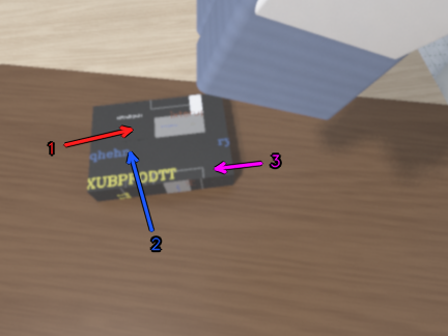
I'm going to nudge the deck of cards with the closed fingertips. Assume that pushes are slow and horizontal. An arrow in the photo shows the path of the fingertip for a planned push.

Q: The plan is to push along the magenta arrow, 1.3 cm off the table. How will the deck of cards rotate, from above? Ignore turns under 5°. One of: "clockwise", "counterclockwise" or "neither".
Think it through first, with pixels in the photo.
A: The push goes from (260, 163) to (216, 168).
In the photo, it goes mostly left.
The center of mass is at (161, 144).
The push's line passes below the center of mass.
Pushing left, below the center of mass, turns it clockwise.
Answer: clockwise
